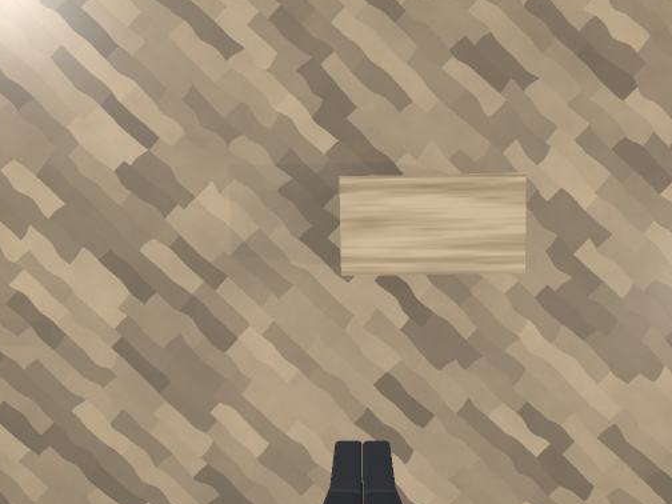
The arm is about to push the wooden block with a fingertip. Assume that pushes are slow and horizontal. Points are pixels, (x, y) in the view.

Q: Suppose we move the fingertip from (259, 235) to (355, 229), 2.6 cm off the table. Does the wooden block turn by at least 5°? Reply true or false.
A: false
